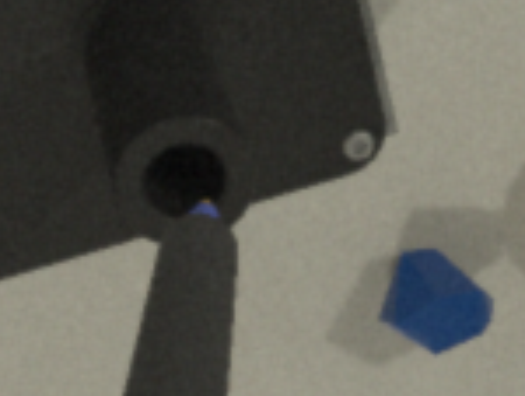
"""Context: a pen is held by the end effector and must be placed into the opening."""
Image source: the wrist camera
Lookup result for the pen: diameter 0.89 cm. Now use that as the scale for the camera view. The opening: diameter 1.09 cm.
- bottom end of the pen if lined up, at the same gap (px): (201, 231)
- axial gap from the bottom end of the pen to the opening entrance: 13 mm
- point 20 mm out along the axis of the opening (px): (209, 257)
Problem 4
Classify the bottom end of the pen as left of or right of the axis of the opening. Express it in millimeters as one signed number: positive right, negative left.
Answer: 2
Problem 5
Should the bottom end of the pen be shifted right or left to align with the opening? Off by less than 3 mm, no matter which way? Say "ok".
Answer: ok
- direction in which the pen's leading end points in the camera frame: [-0.01, -0.18, 0.98]
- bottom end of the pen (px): (206, 202)
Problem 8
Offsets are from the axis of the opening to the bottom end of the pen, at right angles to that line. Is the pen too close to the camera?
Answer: Yes.
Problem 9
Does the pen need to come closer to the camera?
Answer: No.
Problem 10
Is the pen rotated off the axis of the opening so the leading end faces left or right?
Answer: right
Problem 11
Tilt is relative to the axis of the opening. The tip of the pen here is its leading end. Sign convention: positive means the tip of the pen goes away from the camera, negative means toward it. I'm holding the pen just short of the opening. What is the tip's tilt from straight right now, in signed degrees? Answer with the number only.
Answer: 15
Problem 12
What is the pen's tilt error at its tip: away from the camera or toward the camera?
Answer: The tip is off by 15° away from the camera.
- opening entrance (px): (185, 184)
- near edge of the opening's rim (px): (174, 148)
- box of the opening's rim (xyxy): [144, 146, 226, 221]
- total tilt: 17°
